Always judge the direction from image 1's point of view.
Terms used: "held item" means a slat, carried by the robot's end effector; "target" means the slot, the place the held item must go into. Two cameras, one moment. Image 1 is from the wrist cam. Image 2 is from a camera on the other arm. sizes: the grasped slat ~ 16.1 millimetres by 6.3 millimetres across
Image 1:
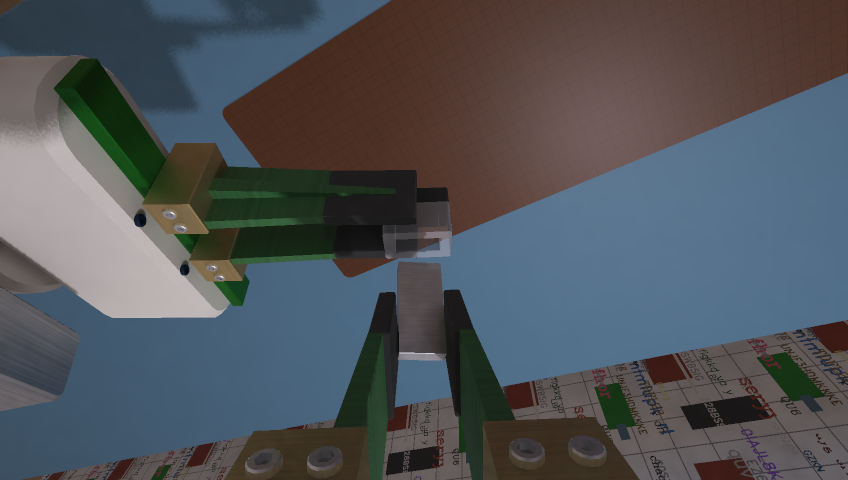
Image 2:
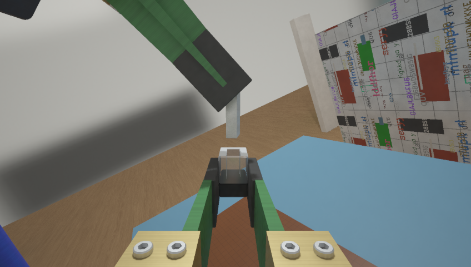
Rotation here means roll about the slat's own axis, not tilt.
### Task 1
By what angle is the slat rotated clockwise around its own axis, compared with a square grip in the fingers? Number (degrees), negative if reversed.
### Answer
8
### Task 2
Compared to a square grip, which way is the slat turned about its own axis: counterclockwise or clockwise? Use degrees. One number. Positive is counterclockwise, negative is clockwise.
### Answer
-8
